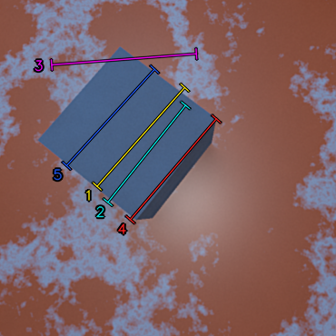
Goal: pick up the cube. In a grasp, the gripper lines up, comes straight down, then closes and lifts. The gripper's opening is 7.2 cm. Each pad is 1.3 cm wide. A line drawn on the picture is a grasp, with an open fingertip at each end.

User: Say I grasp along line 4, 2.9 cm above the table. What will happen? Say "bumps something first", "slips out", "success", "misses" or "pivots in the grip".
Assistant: success
